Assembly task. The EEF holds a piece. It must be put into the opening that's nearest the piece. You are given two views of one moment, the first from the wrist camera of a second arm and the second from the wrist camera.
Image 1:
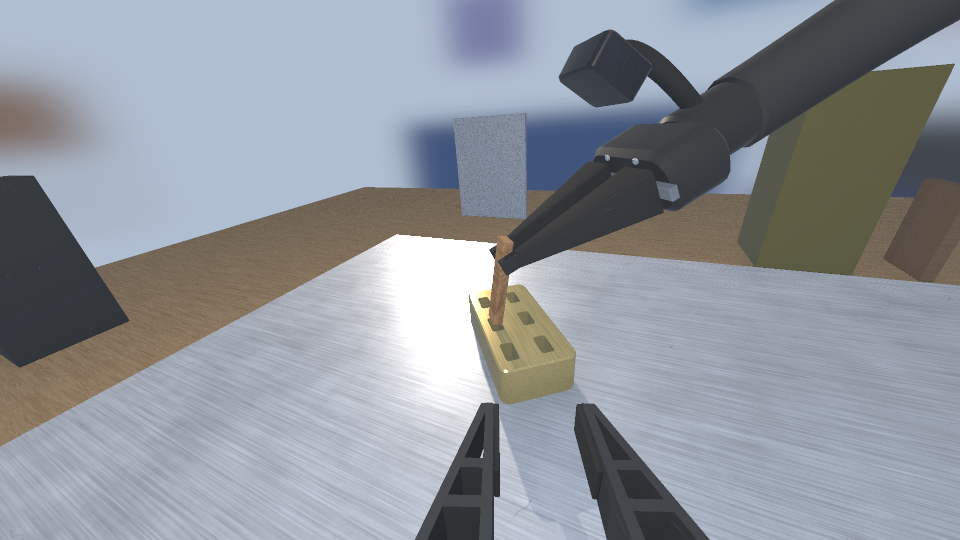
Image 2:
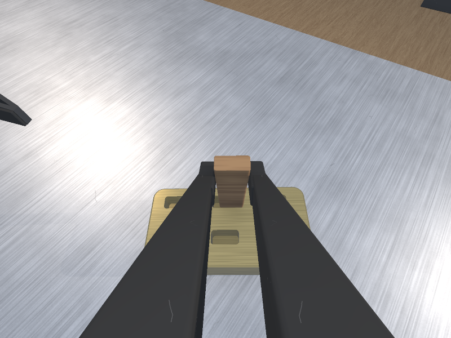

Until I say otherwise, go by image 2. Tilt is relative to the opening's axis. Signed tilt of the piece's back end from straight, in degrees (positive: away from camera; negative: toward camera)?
-10°

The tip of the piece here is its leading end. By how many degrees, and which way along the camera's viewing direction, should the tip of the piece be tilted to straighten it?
10° toward the camera

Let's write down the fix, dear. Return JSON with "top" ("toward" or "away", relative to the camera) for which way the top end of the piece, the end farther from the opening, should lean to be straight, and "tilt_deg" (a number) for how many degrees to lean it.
{"top": "away", "tilt_deg": 10}

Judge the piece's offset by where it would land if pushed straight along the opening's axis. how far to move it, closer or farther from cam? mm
farther, 1.4 mm

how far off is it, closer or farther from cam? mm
closer, 1.4 mm

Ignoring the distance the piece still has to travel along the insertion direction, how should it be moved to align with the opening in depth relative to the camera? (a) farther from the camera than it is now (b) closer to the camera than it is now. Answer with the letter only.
a

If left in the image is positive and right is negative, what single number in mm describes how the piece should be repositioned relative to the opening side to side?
+4.8 mm
